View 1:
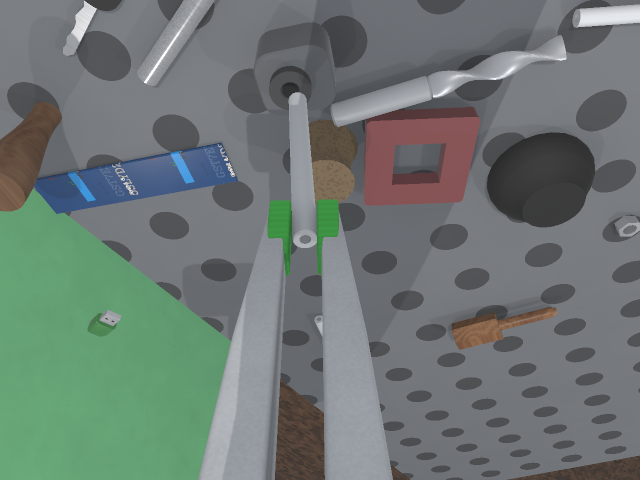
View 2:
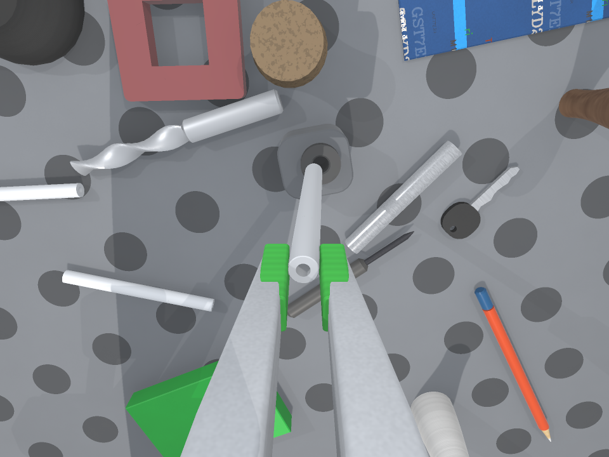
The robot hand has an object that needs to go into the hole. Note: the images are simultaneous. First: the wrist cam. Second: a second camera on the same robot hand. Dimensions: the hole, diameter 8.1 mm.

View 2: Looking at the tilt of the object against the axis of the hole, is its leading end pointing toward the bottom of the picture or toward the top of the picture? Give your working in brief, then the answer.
Leading end at (313, 171)
50 mm back along its center line: (309, 211)
If it were straight, that would be at (316, 204)
The difference has a component of 7.2 px toward the bottom of the picture
At about 2.79 px/mm, that's 7.2 / 2.79 = 2.6 mm
Its back end leans asin(2.6 / 50) = 3° that way, so its leading end points toward the top of the picture
Answer: up
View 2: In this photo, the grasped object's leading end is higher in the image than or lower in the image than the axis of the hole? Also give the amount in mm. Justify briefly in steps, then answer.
Leading end at (313, 171), hole at (320, 164)
Gap along the axis ≈ 10.3 mm
Pushed straight in, it lands at (313, 167)
Its miss has a component of 2.3 px toward the bottom of the picture
Scale that way ≈ 2.05 px/mm
Offset = 2.3 / 2.05 = 1.1 mm
Answer: lower, 1.1 mm
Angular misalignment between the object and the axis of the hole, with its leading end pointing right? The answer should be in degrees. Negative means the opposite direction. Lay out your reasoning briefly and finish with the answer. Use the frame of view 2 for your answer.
Leading end at (313, 171)
50 mm back along its center line: (309, 211)
If it were straight, that would be at (316, 204)
The difference has a component of 7.4 px left
At about 2.93 px/mm, that's 7.4 / 2.93 = 2.5 mm
Its back end leans asin(2.5 / 50) = 3° that way, so its leading end points right
Answer: +3
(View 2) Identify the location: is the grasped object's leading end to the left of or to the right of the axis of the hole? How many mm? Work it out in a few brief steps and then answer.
Leading end at (313, 171), hole at (320, 164)
Gap along the axis ≈ 10.3 mm
Pushed straight in, it lands at (313, 167)
Its miss has a component of 7.5 px left
Scale that way ≈ 2.07 px/mm
Offset = 7.5 / 2.07 = 3.6 mm
Answer: left, 3.6 mm
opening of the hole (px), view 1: (290, 91)
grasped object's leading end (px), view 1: (297, 100)
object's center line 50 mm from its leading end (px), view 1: (301, 164)
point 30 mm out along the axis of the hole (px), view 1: (288, 127)
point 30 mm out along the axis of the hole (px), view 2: (323, 179)
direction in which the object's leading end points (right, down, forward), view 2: [0.05, -0.40, 0.91]
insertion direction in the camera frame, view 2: [0.00, -0.35, 0.94]
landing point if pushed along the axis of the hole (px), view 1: (298, 88)
